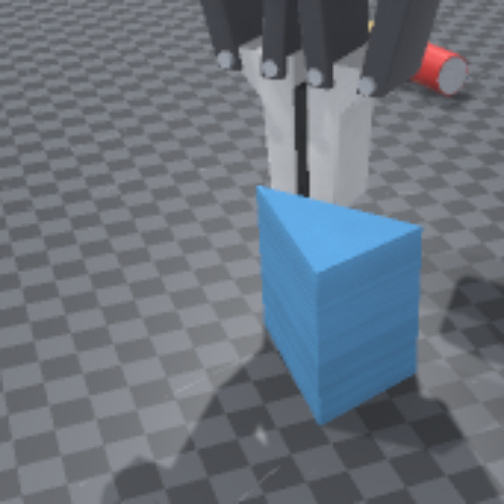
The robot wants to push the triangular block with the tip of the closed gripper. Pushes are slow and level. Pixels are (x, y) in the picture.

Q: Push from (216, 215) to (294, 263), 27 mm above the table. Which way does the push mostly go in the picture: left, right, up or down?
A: right

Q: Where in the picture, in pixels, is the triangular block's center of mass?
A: (330, 302)

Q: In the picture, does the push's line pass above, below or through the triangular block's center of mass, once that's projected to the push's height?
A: Through it

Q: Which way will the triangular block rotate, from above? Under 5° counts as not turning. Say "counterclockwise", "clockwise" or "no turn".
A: no turn
